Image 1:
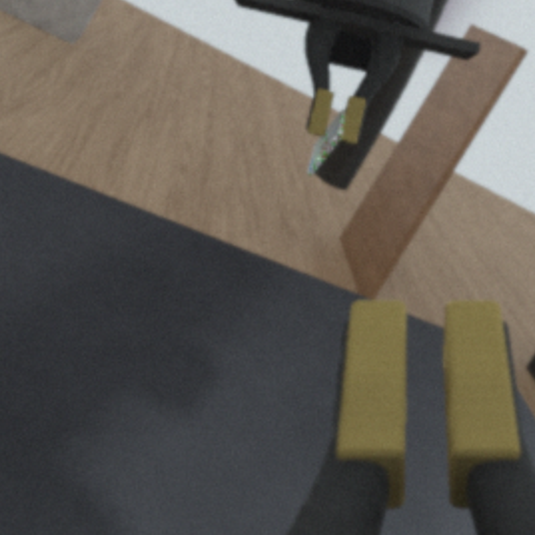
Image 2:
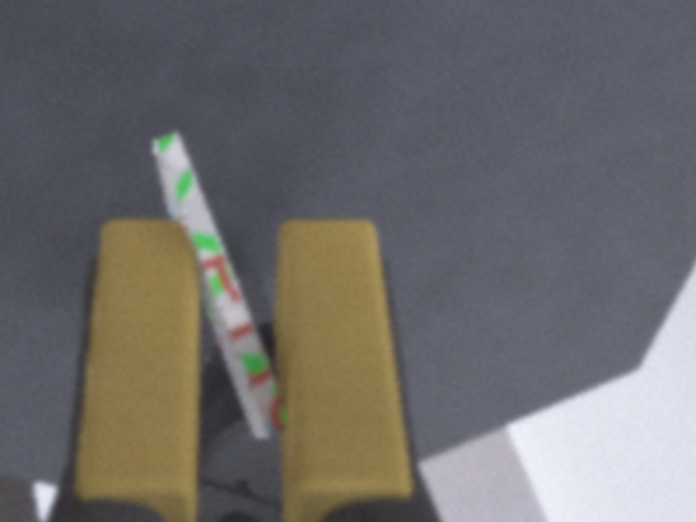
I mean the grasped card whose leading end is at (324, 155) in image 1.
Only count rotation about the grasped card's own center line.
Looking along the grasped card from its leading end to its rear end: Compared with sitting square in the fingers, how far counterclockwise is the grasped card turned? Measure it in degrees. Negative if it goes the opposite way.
-23
